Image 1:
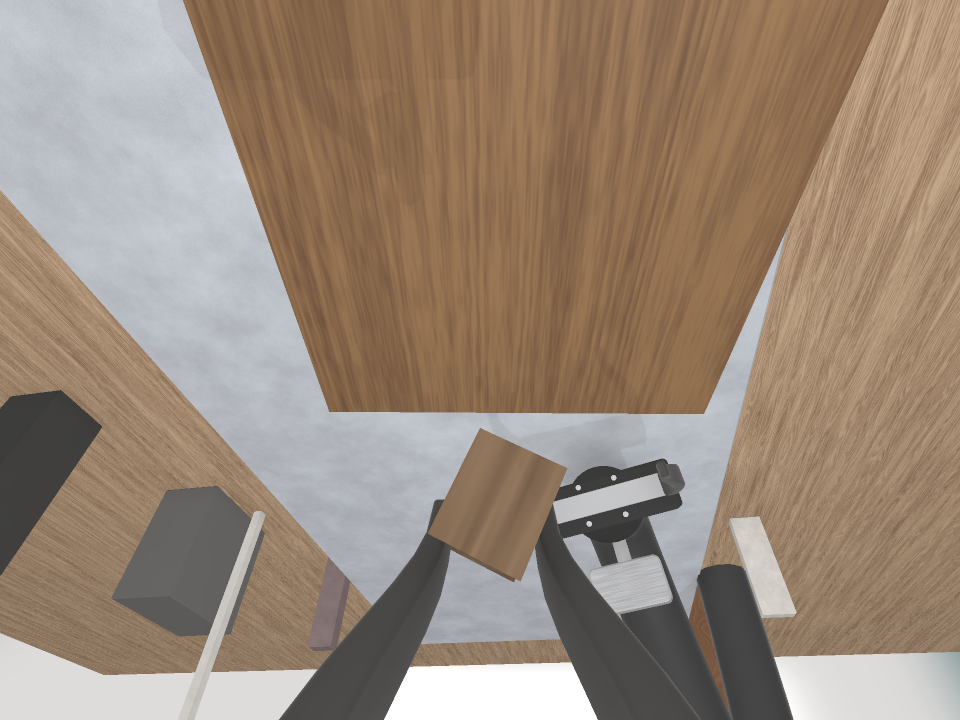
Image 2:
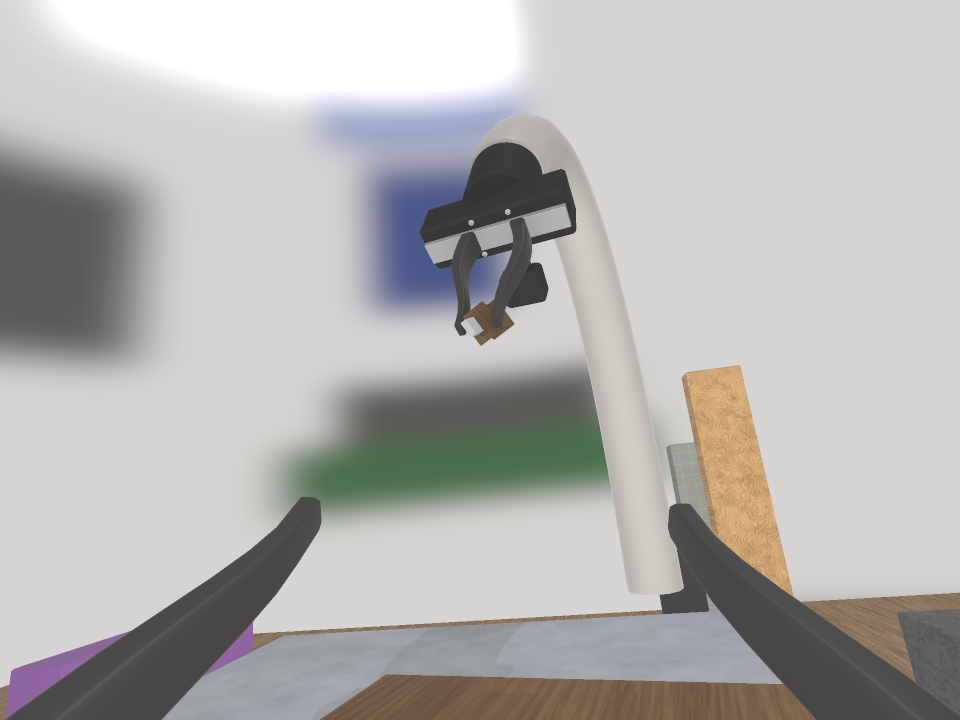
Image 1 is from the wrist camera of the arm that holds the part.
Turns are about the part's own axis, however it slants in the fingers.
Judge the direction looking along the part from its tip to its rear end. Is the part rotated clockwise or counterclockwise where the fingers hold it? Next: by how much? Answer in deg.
25° counterclockwise
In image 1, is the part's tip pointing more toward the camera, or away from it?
away
